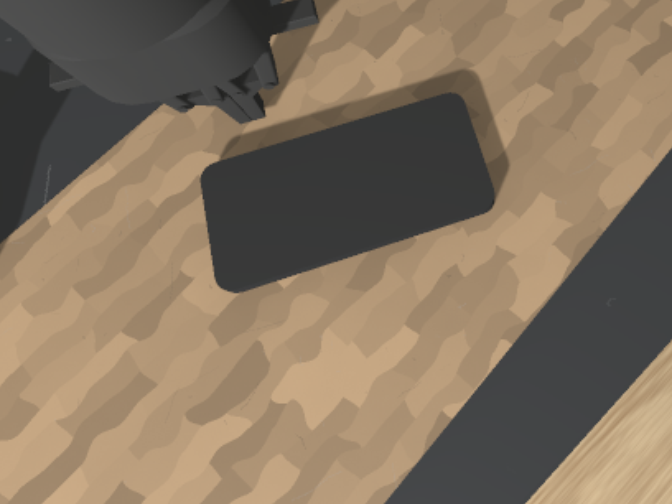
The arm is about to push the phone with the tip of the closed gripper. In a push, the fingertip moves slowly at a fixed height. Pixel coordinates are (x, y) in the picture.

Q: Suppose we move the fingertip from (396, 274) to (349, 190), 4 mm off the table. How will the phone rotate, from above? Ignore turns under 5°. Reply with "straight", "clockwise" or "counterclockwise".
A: straight
